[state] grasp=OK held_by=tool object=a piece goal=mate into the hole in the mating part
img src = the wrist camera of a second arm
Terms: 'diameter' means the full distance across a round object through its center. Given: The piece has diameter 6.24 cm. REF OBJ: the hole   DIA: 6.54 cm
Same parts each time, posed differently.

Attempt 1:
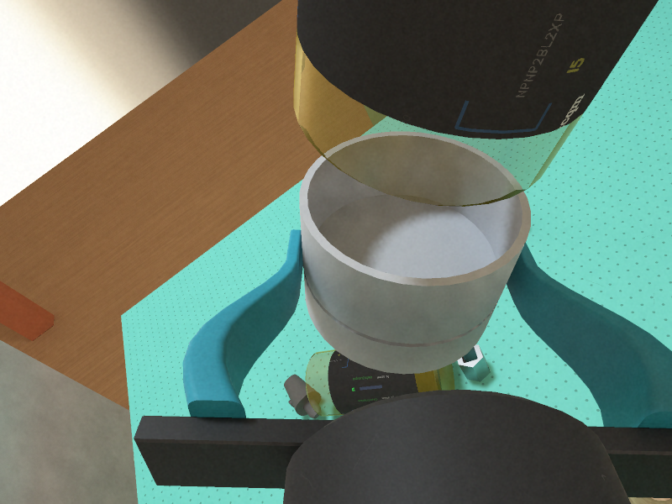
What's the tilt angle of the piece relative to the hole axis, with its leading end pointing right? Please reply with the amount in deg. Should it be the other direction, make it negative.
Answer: -7
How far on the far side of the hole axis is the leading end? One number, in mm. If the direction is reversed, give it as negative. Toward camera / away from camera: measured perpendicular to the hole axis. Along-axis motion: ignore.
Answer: -9
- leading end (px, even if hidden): (422, 115)
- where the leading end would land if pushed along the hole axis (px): (405, 215)

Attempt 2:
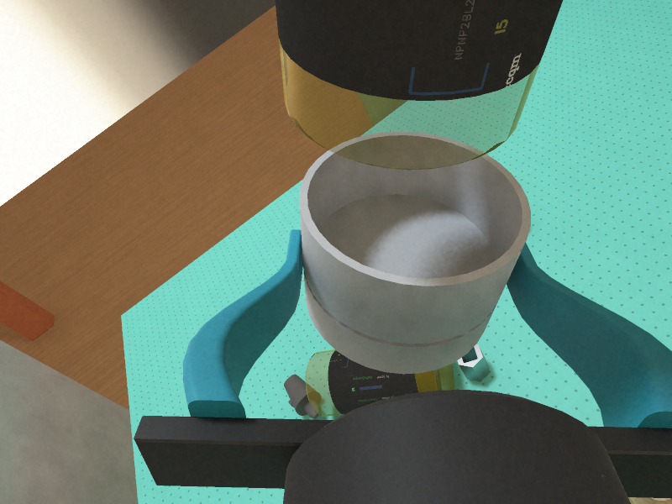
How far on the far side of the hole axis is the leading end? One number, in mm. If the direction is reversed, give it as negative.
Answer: 5
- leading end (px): (400, 99)
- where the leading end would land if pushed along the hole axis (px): (389, 182)

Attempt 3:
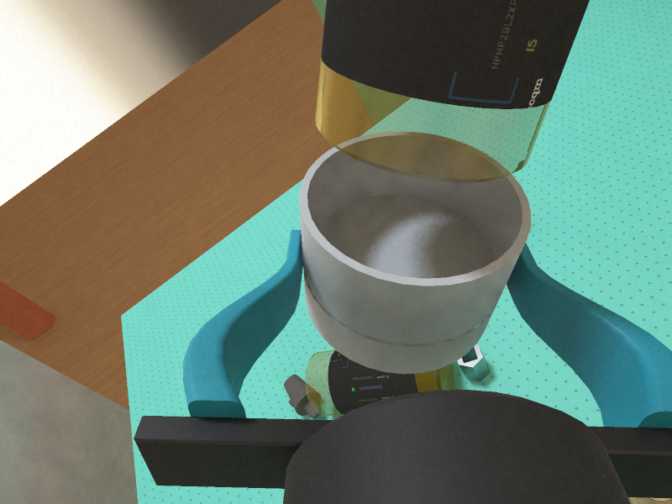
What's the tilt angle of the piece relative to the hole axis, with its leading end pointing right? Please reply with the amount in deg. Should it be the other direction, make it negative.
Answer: -3
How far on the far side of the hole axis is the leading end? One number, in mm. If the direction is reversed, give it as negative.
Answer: 9
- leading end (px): (418, 138)
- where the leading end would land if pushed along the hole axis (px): (412, 178)
